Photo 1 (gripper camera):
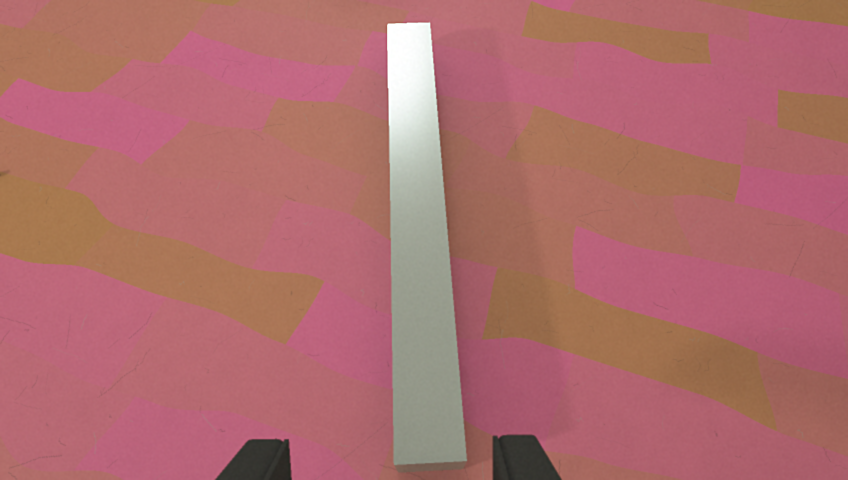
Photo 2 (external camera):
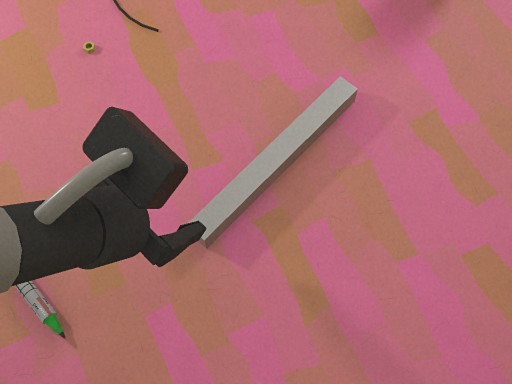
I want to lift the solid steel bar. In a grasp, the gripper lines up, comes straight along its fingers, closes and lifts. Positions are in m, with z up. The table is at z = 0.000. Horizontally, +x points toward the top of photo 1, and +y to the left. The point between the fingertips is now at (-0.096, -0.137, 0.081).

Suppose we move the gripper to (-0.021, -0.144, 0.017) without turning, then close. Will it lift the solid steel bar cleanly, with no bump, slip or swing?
No

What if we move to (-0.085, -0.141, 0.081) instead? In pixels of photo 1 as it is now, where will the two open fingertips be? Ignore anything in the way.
(311, 423) and (503, 420)

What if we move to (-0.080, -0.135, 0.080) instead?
(293, 407) and (480, 403)

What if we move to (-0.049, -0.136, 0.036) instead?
(335, 347) and (467, 344)

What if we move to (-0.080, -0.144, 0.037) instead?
(349, 432) and (495, 429)
